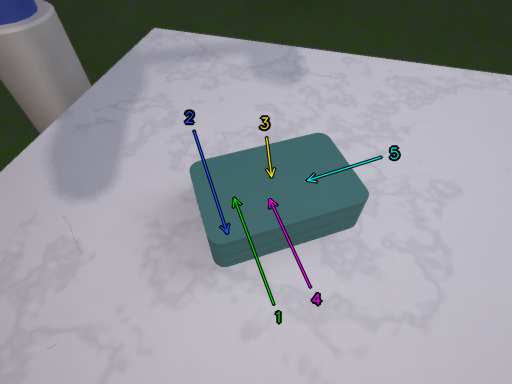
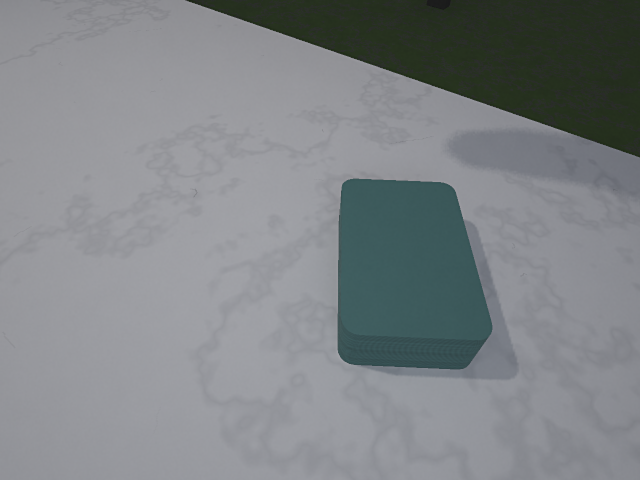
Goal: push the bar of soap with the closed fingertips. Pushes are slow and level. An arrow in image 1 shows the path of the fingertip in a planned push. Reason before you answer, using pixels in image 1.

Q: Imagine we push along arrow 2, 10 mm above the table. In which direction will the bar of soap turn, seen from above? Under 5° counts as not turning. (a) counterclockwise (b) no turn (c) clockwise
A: Center of mass: (275, 194)
Path: (194, 131) to (227, 233)
Looking along the push, its line passes 35 mm right of the center of mass.
Pushing on the right turns it counterclockwise.
Answer: a
